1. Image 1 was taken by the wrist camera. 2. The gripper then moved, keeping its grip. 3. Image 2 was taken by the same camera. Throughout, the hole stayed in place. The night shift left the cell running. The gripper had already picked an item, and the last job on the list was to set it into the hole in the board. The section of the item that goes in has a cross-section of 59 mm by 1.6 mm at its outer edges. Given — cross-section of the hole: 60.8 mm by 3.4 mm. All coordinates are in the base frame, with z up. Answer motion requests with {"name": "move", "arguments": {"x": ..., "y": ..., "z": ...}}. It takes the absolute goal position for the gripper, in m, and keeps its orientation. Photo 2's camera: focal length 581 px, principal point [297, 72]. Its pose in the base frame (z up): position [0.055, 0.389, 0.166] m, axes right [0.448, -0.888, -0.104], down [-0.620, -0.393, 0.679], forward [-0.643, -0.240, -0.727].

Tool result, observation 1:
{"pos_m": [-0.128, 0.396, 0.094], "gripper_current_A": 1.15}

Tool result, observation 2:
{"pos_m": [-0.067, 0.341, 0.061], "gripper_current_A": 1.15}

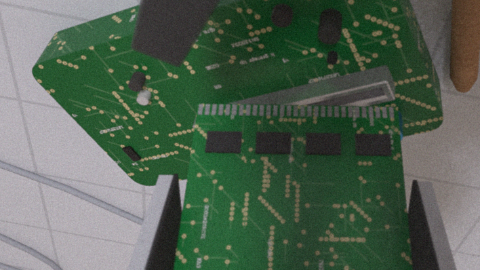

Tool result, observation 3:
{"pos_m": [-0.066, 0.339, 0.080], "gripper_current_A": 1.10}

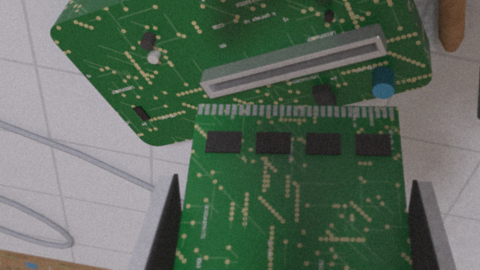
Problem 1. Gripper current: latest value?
1.10 A
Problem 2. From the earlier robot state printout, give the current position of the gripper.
[-0.066, 0.339, 0.080]
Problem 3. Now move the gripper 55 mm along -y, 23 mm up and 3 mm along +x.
{"name": "move", "arguments": {"x": -0.063, "y": 0.284, "z": 0.103}}
